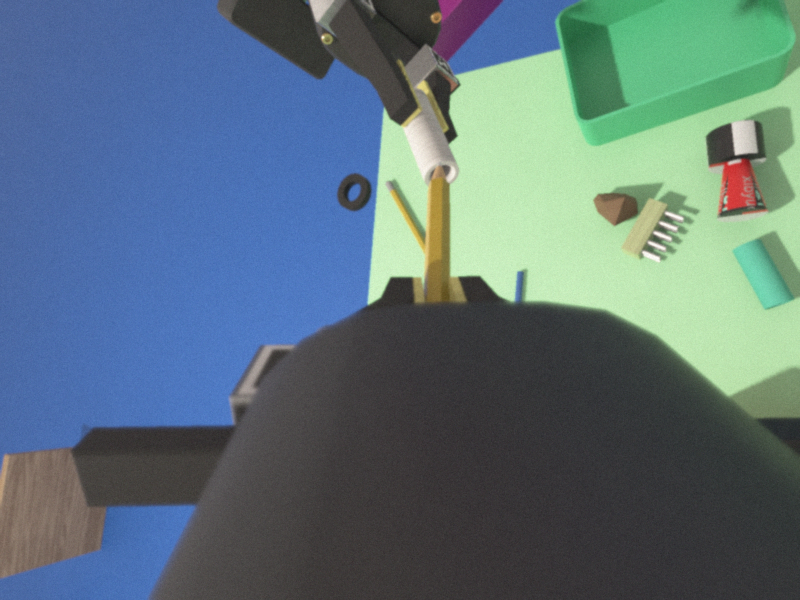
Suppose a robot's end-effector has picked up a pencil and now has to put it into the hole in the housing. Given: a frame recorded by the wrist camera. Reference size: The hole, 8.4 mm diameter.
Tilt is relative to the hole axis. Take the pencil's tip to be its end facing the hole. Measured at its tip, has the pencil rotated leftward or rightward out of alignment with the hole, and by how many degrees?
Rightward, 13.4°

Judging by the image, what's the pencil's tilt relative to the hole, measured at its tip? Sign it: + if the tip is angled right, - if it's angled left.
13.4°

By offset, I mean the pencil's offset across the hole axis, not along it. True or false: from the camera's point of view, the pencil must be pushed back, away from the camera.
True

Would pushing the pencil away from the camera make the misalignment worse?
No

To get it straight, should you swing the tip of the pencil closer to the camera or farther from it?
closer
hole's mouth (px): [441, 175]
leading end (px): [439, 162]
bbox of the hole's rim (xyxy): [430, 166, 453, 184]
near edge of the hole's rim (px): [438, 168]
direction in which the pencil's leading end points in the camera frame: [0.05, -0.75, 0.66]
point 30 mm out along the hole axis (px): [469, 239]
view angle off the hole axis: 48.5°
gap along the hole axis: 2 mm
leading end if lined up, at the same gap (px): [443, 179]
